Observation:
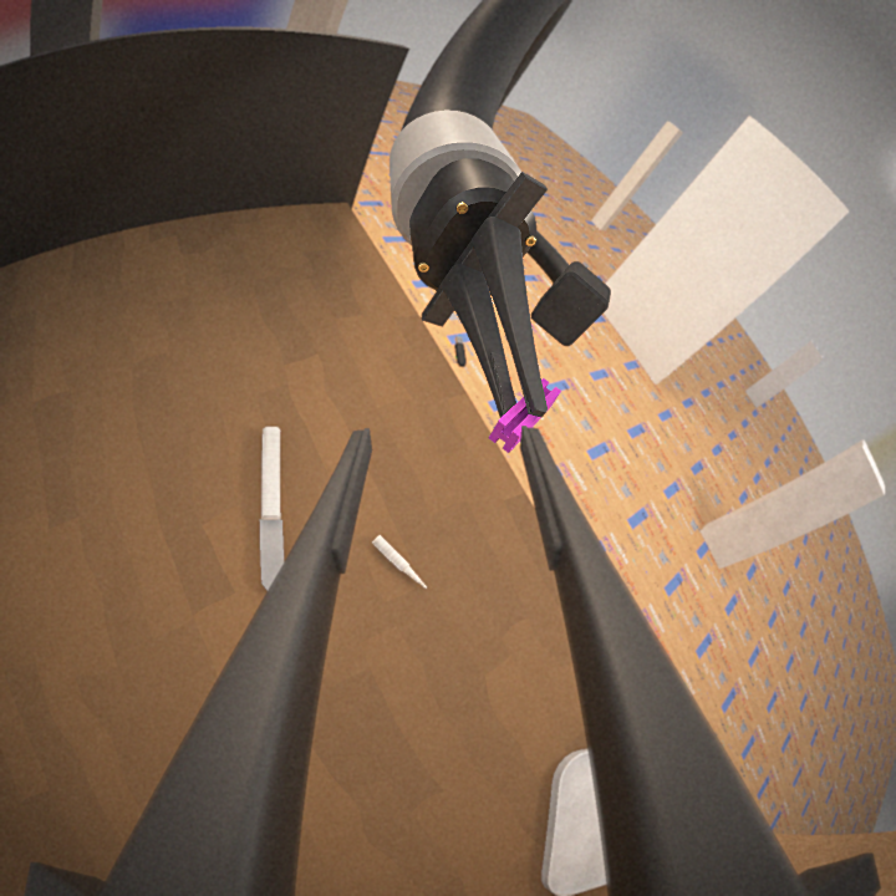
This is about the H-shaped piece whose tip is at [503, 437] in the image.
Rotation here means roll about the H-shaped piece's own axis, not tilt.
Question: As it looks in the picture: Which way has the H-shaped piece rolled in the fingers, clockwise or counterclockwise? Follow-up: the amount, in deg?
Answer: counterclockwise, 13°
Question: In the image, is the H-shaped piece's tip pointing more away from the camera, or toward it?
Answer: toward
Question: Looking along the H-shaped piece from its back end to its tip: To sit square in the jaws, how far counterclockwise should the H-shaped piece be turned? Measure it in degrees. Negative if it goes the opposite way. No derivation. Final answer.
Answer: 13
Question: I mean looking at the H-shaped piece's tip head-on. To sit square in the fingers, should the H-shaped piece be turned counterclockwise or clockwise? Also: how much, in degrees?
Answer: clockwise, 13°
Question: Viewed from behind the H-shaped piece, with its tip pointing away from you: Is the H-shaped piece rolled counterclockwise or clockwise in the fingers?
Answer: clockwise
